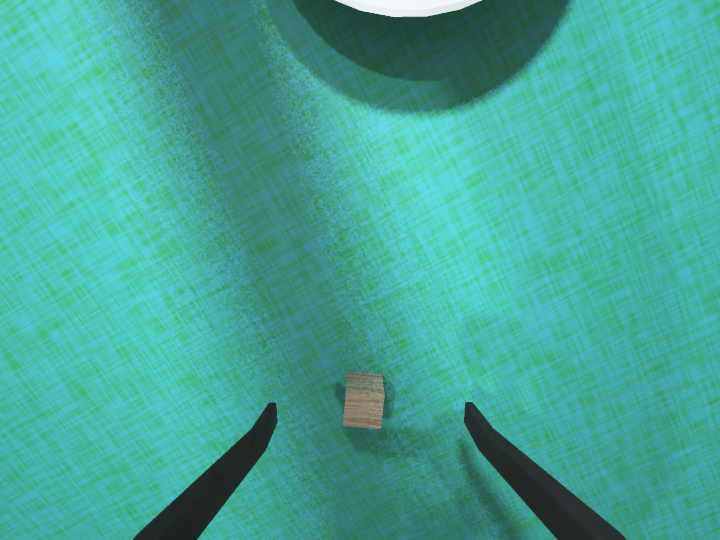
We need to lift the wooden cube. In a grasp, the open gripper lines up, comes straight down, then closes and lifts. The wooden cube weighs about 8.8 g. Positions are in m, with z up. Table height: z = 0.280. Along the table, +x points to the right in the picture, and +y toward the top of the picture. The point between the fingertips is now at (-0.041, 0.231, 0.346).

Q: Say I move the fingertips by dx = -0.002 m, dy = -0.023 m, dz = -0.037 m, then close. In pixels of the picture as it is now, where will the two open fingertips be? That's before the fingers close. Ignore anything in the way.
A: (292, 408) and (437, 407)

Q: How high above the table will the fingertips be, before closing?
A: 0.029 m

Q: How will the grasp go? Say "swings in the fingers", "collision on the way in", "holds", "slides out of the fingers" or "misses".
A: misses

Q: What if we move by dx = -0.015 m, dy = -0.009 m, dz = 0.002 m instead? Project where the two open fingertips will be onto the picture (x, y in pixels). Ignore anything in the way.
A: (245, 433) and (433, 432)

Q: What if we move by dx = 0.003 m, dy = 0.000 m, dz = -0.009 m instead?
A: (287, 401) and (463, 401)

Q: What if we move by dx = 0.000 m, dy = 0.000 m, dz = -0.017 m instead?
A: (285, 393) and (453, 392)

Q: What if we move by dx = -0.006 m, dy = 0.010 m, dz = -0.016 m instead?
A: (272, 375) and (442, 375)

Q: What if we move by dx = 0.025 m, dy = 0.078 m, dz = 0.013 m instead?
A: (321, 253) and (550, 253)

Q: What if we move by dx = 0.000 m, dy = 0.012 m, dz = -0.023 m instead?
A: (287, 365) and (451, 365)

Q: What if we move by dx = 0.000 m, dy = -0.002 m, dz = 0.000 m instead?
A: (277, 416) and (464, 416)

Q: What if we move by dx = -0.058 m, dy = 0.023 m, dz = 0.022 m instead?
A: (110, 396) and (339, 395)
